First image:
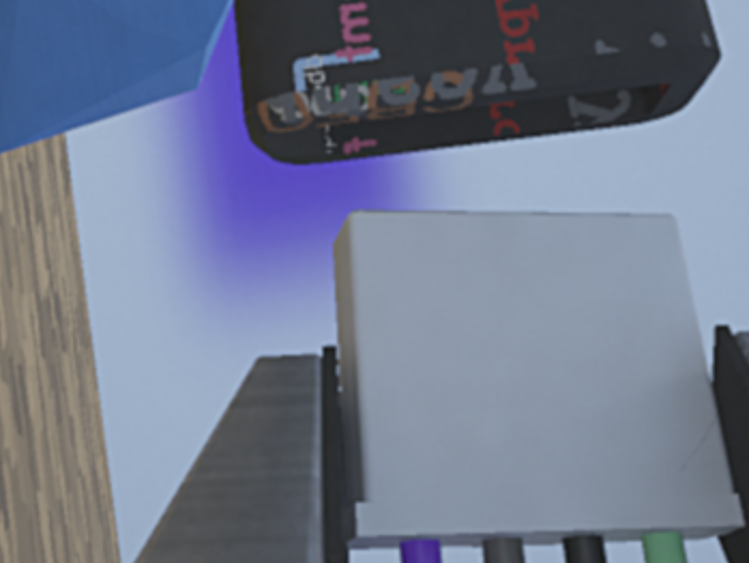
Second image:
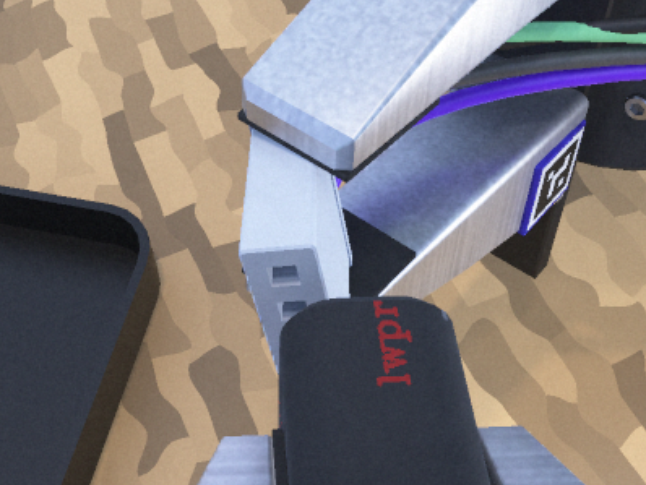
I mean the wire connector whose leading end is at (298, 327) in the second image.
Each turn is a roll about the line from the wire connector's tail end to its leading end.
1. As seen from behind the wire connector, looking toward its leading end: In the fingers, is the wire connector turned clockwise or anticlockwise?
Clockwise
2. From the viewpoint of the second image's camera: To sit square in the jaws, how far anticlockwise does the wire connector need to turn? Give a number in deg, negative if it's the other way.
-11
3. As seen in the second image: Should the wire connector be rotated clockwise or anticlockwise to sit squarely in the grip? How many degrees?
Clockwise, 11°
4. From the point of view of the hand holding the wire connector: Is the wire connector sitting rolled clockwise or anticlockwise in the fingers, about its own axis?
Clockwise
